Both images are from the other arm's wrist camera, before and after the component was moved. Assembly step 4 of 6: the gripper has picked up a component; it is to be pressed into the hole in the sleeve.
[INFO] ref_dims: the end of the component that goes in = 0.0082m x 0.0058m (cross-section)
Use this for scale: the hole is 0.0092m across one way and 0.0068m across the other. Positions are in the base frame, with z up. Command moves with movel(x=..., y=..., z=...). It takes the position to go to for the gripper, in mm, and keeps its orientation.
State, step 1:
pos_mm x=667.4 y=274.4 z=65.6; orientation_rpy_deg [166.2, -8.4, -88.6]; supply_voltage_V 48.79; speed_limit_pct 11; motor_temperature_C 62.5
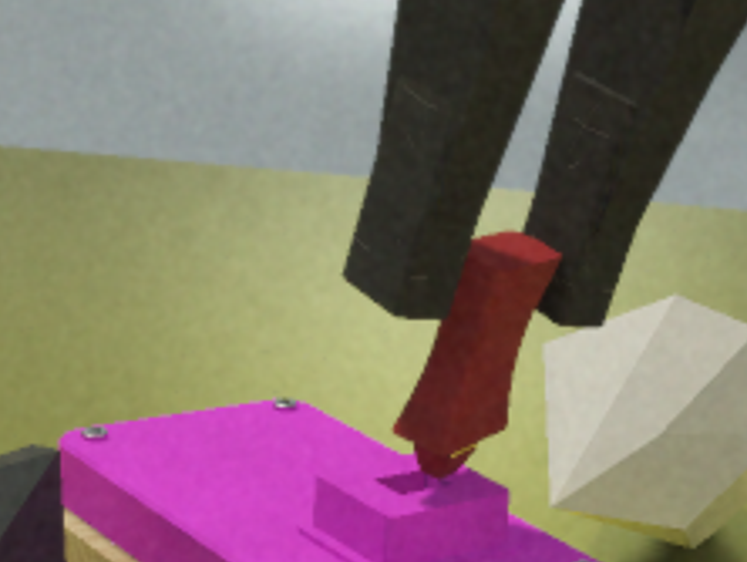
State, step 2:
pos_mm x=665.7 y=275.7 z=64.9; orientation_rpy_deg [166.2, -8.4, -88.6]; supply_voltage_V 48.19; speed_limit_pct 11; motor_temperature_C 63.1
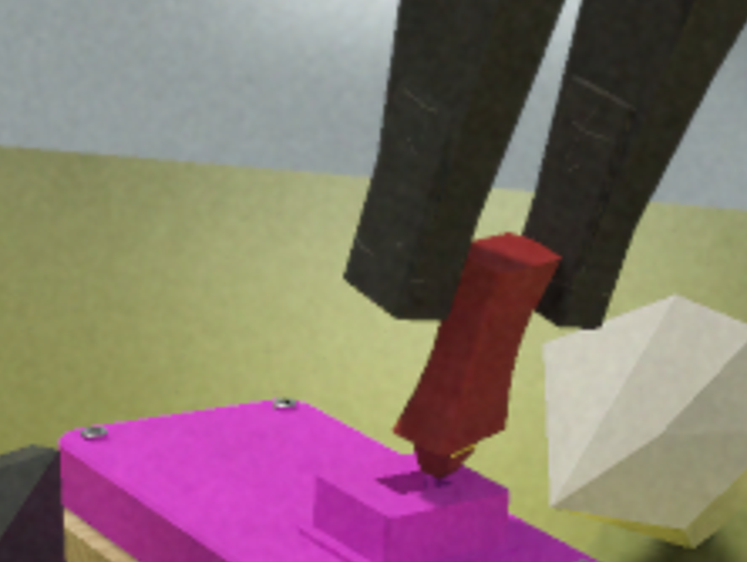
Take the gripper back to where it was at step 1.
movel(x=667.4, y=274.4, z=65.6)
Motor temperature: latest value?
63.1 C
